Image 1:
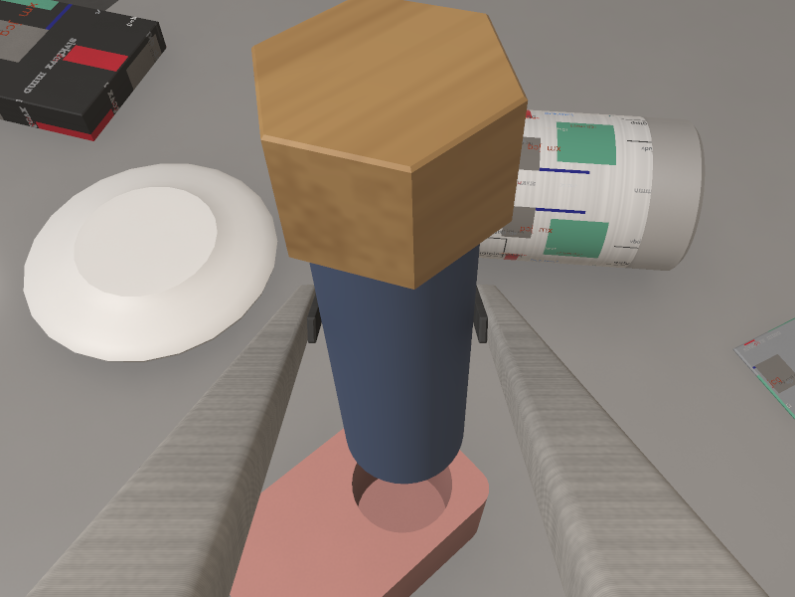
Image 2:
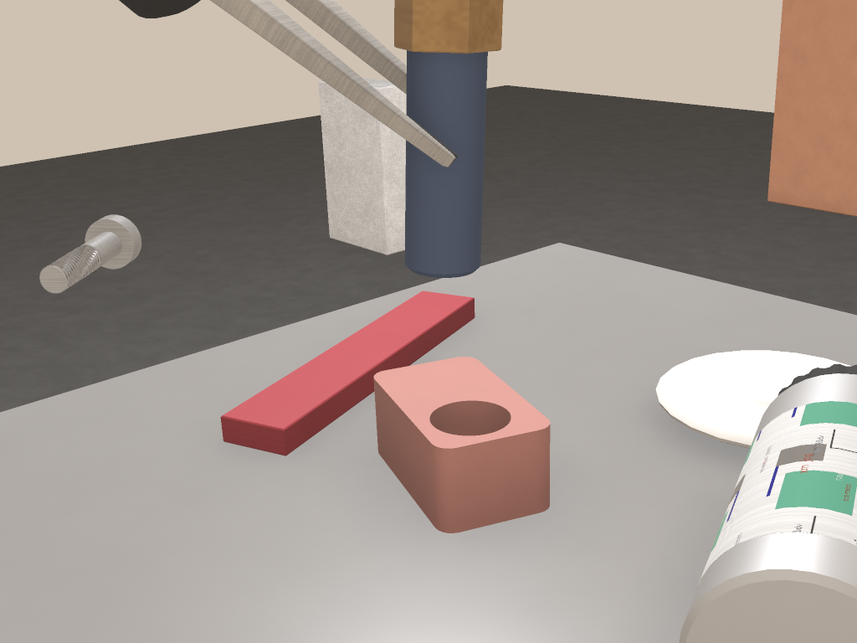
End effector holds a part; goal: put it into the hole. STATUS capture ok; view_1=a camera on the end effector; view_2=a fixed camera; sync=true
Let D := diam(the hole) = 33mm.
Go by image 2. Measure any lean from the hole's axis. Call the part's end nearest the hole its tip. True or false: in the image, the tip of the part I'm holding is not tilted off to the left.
False
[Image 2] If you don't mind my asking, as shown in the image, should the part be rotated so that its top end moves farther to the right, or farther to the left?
Its top end should move 3° farther to the left.
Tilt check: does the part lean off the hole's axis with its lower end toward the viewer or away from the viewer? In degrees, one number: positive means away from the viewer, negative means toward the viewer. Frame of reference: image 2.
-1
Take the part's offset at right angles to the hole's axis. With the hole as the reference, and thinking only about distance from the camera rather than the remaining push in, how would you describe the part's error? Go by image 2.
Further from the camera than the target
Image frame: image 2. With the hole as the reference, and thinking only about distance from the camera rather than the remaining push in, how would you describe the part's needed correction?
Closer to the camera
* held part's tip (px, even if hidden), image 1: (404, 431)
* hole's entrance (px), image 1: (402, 482)
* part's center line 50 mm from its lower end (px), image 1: (397, 314)
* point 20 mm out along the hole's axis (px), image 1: (402, 459)
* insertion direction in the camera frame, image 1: [0.00, 0.56, 0.83]
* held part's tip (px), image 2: (442, 268)
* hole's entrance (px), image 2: (470, 417)
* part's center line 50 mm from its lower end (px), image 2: (445, 138)
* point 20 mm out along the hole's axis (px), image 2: (469, 372)
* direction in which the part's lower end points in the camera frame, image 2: [-0.02, 0.94, 0.33]
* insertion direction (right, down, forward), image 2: [0.04, 0.94, 0.34]
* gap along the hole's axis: 62.4 mm
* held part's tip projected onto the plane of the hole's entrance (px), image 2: (447, 415)
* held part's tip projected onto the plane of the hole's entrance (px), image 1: (403, 511)
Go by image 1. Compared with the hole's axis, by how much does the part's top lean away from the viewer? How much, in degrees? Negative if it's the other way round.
3
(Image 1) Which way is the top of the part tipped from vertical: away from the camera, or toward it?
away
